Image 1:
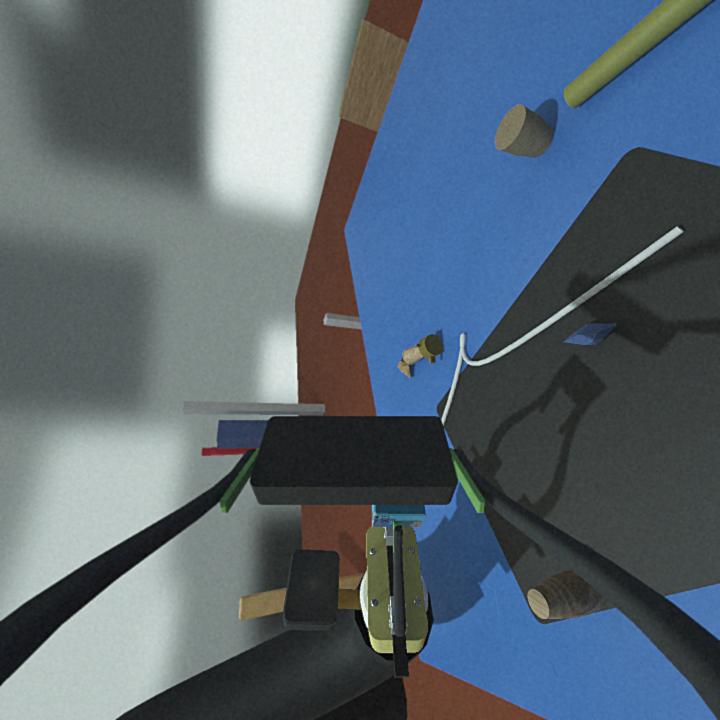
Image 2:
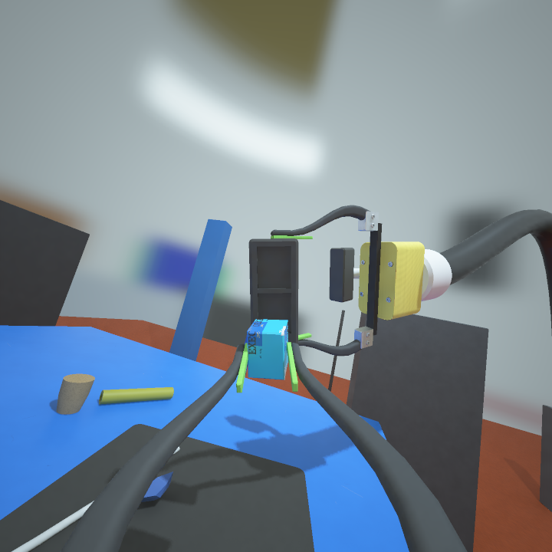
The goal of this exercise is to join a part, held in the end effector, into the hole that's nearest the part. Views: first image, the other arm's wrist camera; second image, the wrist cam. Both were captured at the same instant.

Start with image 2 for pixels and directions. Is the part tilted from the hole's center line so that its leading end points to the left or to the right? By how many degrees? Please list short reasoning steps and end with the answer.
Leading end at (272, 339)
20 mm back along its center line: (266, 354)
If it were straight, that would be at (272, 354)
The difference has a component of 6.1 px to the left
At about 1.89 px/mm, that's 6.1 / 1.89 = 3.2 mm
Its tail end leans asin(3.2 / 20) = 9° that way, so its leading end points to the right
Answer: Right, 9°
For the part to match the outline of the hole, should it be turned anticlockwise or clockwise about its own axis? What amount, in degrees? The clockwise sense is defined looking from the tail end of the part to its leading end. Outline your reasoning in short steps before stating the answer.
Across its leading end, its midline runs from (257, 338) to (286, 340)
Matched to the hole, that would run from (257, 338) to (286, 340)
So it's rolled about 0°
Answer: 0°
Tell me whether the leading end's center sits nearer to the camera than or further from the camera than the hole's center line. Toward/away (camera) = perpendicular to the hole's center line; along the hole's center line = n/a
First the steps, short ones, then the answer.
Image 2: leading end at (272, 339), hole at (274, 313)
Image 1: leading end at (398, 494), hole at (385, 469)
Let g be the gap along the axis, d the offset away from image 2's camera, and s the offset to the right in image 2
s ≈ -2.2 mm
In image 2 it looks 15.6 mm out along the axis: 0.29 g + 0.96 d + 0.02 s = 15.6
In image 1 it looks 11.6 mm out along the axis: 0.54 g - 0.11 d + 0.84 s = 11.6
Solving: g = 26.6 mm, d = 8.3 mm
Answer: Further
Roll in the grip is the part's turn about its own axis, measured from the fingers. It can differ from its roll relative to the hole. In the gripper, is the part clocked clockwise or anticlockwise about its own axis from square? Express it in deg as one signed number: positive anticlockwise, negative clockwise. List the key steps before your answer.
Across its leading end, its midline runs from (257, 338) to (286, 340)
Square in the fingers, that would run from (257, 338) to (286, 340)
So it's rolled about 0°
Answer: 0
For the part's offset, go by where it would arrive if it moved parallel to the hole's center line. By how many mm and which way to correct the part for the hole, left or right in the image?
2.2 mm right
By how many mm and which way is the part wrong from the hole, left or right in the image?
2.2 mm left
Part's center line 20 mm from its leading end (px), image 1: (395, 507)
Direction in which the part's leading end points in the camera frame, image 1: [0.00, -0.68, -0.73]
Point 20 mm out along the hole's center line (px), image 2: (275, 322)
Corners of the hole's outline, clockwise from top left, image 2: (257, 293), (291, 292), (291, 333), (258, 333)
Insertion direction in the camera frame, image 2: [-0.02, -0.13, 0.99]
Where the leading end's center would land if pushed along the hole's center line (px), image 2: (272, 324)
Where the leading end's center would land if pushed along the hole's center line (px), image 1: (403, 464)
